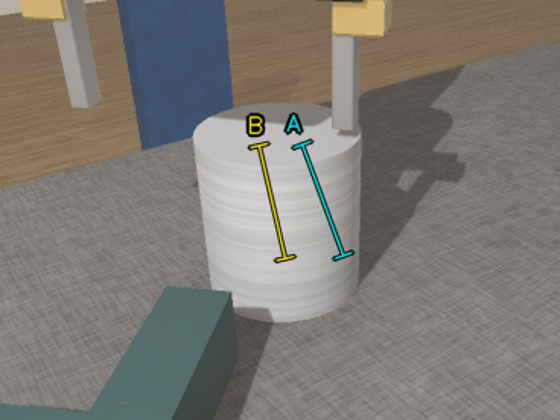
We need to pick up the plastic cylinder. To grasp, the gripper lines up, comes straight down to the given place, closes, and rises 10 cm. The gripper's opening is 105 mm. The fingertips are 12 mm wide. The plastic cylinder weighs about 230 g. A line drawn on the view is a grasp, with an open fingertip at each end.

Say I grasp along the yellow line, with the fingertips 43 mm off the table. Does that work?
Yes
